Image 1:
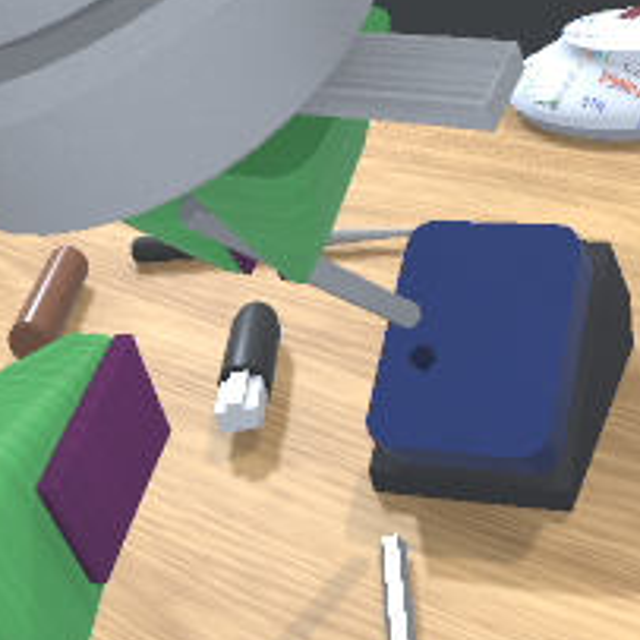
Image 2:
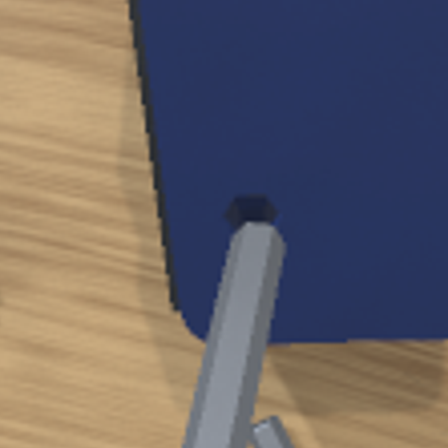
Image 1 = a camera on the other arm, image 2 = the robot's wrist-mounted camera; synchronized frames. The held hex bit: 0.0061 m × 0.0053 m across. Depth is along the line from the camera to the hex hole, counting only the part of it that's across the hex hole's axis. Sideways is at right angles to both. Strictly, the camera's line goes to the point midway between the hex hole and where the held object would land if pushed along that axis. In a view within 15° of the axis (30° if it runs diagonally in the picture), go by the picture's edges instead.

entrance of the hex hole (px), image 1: (421, 358)
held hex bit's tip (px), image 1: (410, 316)
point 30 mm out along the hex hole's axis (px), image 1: (374, 303)
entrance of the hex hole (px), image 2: (251, 217)
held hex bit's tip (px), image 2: (259, 238)
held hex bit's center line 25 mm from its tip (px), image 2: (222, 410)
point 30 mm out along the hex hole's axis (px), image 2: (256, 365)
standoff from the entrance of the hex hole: 13.0 mm
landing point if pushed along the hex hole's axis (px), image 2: (256, 185)
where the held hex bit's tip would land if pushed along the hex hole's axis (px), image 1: (429, 339)
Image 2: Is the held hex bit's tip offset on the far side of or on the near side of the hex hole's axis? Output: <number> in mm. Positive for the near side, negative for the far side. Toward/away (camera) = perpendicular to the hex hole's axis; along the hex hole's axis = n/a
4.8
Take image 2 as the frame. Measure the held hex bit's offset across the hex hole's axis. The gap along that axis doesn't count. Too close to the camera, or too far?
Too close.
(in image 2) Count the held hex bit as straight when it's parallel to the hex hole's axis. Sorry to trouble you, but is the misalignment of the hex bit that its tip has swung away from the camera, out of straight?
No
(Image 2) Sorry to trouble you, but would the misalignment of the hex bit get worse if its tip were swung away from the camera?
No
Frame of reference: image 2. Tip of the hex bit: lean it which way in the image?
Left
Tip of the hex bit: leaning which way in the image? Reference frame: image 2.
Right
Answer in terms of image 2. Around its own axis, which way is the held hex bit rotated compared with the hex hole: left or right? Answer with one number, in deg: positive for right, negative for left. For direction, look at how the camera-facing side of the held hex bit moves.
7
